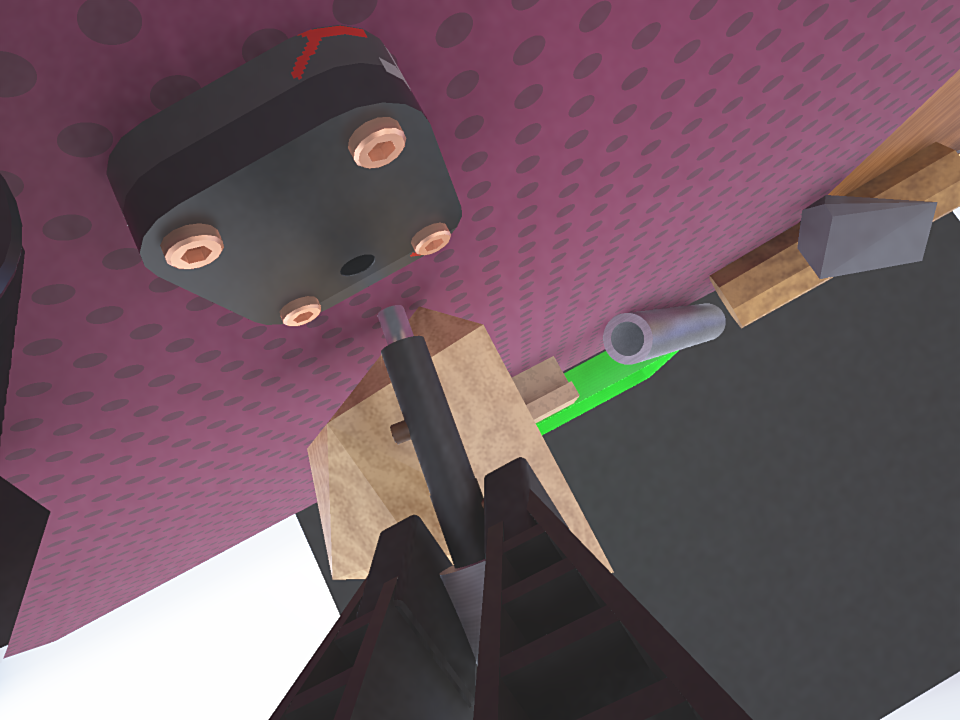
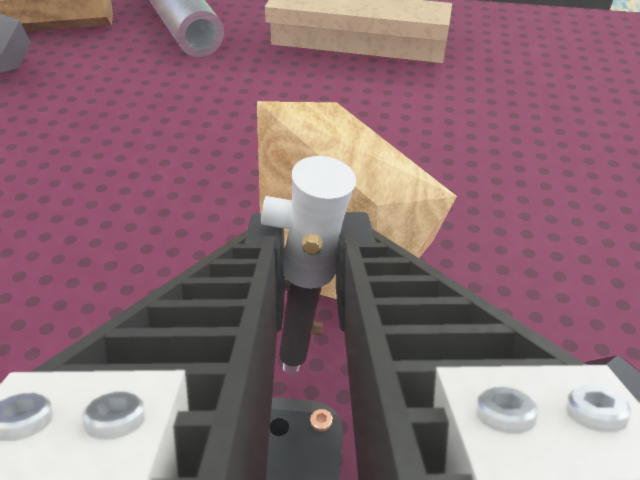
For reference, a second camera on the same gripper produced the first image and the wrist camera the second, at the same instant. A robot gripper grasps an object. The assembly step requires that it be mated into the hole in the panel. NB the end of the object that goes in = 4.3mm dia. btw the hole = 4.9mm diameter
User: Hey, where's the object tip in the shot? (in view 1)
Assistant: (390, 310)
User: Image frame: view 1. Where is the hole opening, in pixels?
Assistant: (357, 265)
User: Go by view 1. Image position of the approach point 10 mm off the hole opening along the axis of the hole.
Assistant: (390, 329)
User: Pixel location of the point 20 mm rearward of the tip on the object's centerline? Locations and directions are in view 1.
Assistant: (433, 430)
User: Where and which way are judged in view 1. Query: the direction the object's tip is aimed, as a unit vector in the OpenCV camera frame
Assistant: [-0.35, -0.92, 0.19]
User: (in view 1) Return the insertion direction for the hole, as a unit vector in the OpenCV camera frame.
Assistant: [-0.46, -0.86, 0.21]
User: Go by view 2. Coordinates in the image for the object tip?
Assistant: (290, 367)
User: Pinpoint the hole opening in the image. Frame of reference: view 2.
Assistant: (279, 426)
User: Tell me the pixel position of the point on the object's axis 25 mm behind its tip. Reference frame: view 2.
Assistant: (301, 308)
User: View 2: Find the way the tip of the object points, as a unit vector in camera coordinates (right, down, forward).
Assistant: [-0.13, 0.69, 0.71]
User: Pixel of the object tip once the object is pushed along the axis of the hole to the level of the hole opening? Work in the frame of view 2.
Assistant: (290, 371)
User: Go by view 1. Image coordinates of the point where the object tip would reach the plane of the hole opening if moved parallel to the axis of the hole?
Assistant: (384, 300)
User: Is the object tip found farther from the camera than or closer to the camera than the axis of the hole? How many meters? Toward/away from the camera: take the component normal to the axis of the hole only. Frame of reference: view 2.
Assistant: 0.0154 m farther
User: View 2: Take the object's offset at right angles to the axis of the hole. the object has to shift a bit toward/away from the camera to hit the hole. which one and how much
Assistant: toward, 15.4 mm
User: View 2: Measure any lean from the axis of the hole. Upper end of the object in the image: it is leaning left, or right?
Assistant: right
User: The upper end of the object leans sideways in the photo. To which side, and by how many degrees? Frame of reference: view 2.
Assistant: Right, 7°
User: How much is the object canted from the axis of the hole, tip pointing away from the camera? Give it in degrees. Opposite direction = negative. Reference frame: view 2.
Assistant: +1
